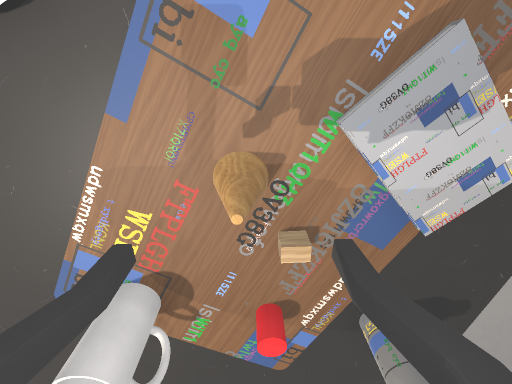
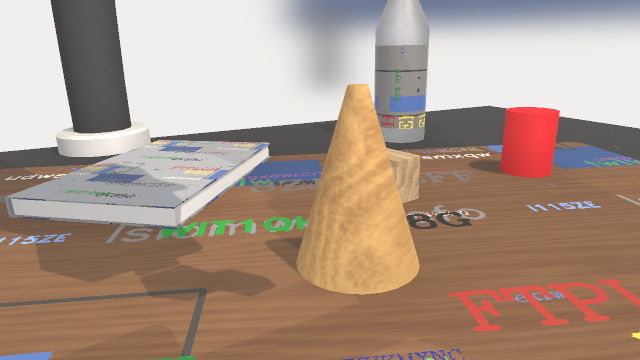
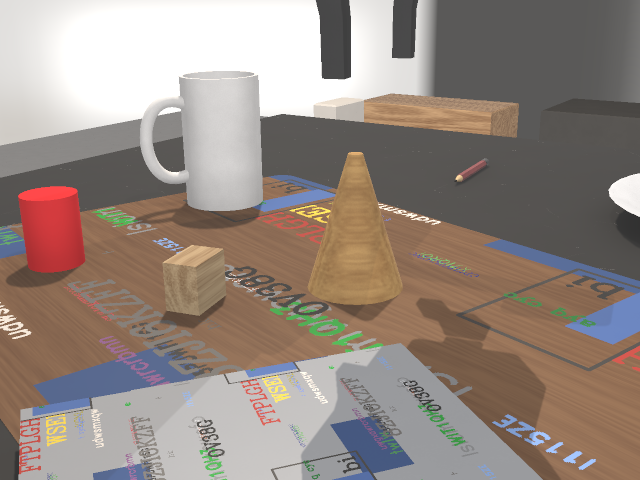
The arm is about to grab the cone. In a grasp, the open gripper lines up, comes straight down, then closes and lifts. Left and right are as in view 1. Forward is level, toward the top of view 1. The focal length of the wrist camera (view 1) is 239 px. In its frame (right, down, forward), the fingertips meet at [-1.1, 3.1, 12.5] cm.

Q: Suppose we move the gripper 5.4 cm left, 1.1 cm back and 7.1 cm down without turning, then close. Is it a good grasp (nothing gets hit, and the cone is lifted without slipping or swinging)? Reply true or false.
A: false
